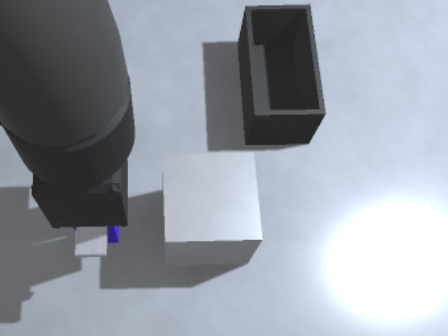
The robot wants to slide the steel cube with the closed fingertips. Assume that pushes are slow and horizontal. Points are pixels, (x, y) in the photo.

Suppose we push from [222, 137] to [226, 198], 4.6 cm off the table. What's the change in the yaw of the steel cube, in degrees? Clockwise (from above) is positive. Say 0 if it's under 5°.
16
